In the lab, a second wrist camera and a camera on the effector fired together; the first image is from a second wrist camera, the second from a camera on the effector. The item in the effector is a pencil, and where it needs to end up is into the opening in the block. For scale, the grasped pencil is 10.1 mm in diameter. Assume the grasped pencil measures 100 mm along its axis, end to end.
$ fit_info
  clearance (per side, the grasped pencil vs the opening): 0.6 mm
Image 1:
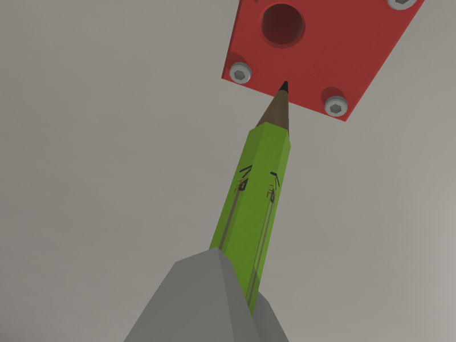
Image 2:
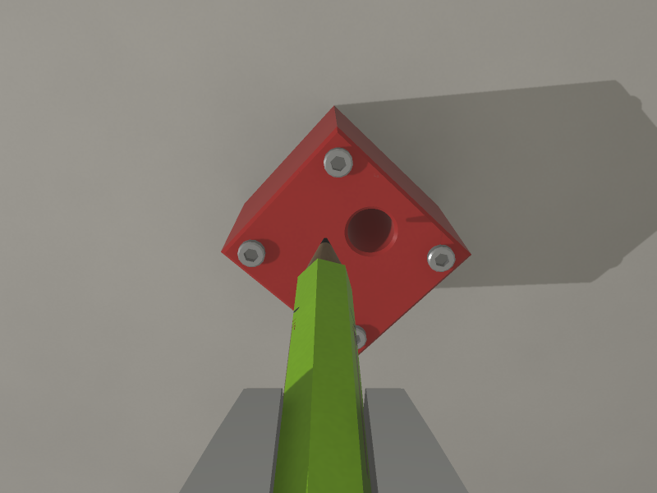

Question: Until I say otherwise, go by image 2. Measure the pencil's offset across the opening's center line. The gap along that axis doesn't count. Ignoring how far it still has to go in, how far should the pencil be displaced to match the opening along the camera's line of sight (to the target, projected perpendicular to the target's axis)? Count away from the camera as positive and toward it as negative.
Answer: +3.1 mm

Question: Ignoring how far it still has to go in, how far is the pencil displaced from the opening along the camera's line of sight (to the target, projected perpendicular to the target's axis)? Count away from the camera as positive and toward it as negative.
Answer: -3.1 mm

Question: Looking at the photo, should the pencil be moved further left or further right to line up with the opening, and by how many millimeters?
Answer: Further right, 10.6 mm
